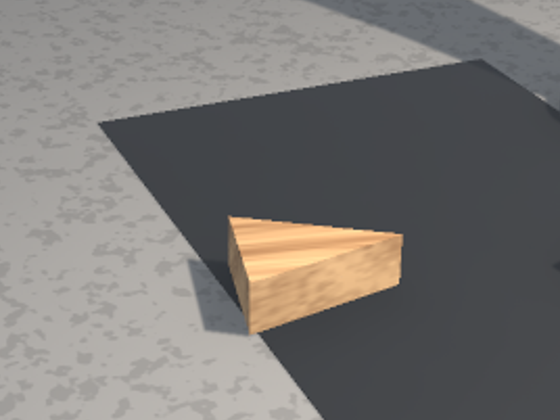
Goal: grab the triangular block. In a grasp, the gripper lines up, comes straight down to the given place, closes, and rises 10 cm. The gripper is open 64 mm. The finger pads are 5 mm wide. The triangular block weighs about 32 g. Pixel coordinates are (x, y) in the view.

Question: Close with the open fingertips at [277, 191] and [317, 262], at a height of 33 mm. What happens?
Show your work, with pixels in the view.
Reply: Way in: clear.
Between the pads: nothing. They close 7 mm short of it.
Answer: The fingers miss it, and close on air.
